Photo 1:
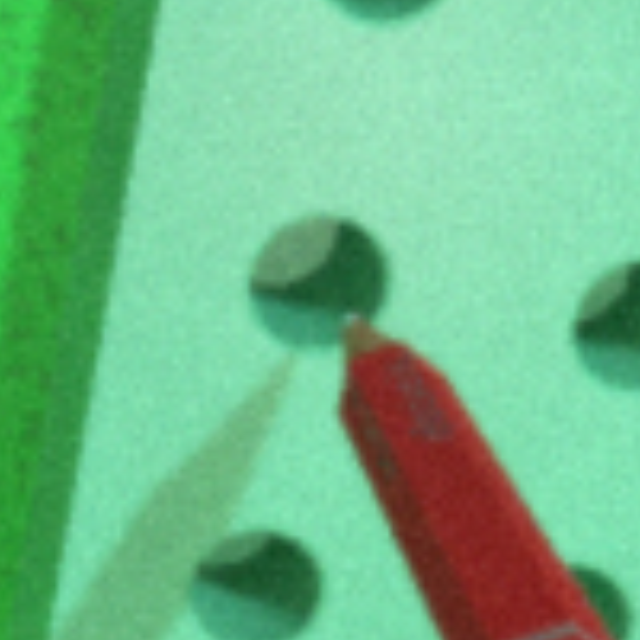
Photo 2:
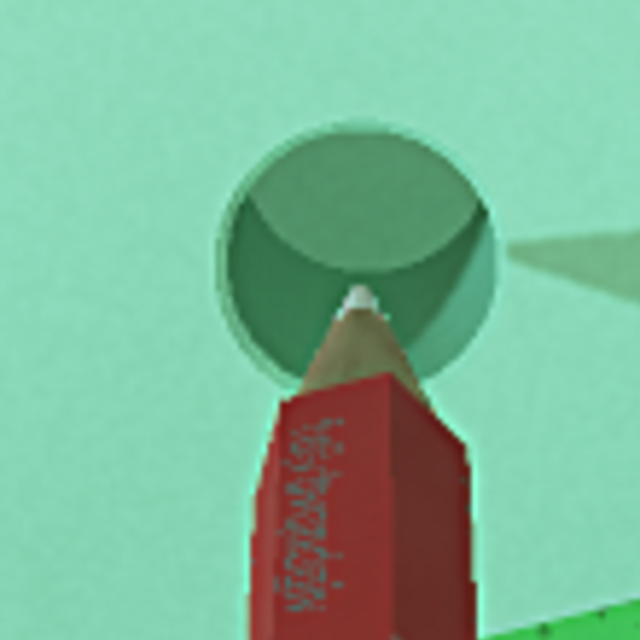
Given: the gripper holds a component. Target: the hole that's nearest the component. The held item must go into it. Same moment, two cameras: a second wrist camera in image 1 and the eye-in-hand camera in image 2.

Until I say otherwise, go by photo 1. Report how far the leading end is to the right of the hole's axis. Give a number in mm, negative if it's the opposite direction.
1.0
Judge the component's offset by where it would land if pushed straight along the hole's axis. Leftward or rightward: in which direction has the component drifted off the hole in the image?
Rightward
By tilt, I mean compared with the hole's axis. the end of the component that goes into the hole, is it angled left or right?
right
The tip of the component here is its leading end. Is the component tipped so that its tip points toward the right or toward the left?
Its tip points toward the right.
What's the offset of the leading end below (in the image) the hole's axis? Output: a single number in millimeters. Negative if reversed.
0.5
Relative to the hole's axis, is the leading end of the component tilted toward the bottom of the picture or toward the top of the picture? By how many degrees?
Down, 1°
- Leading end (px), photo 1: [349, 318]
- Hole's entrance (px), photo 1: [319, 286]
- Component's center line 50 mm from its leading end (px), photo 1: [459, 520]
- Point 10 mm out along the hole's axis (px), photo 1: [341, 317]
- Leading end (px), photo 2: [360, 295]
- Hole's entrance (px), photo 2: [362, 267]
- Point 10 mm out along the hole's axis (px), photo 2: [360, 327]
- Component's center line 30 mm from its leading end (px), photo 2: [360, 548]
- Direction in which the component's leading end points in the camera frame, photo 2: [0.00, -0.51, 0.86]
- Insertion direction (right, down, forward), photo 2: [0.01, -0.45, 0.89]
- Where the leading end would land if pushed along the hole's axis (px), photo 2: [362, 244]
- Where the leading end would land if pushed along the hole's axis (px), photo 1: [329, 290]
